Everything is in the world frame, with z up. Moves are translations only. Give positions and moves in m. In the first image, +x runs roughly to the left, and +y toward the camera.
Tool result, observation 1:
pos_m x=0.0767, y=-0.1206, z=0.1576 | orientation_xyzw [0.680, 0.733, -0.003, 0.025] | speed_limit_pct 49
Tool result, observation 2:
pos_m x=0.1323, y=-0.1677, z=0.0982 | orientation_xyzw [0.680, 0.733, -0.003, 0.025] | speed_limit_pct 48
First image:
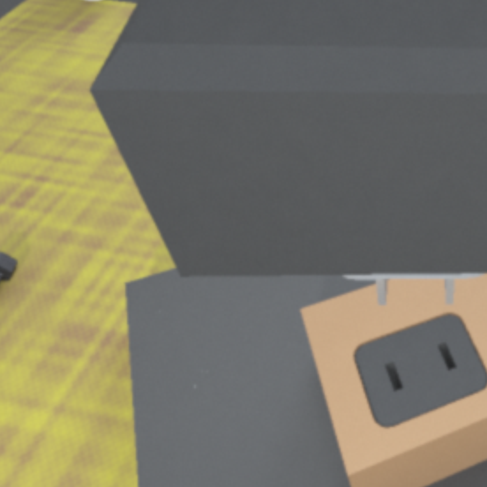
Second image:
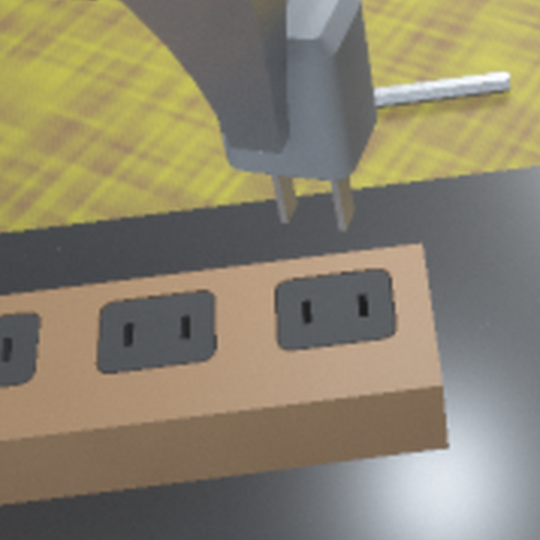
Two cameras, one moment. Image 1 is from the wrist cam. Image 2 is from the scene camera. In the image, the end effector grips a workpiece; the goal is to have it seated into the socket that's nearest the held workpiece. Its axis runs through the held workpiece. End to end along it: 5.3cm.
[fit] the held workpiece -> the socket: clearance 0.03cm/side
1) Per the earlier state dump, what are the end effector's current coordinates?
x=0.1323, y=-0.1677, z=0.0982

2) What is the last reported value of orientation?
[0.680, 0.733, -0.003, 0.025]

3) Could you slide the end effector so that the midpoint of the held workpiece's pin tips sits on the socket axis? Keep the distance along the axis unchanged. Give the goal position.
x=0.1325, y=-0.1677, z=0.0982

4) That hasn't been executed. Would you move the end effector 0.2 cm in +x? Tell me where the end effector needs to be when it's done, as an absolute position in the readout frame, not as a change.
x=0.1343, y=-0.1677, z=0.0982
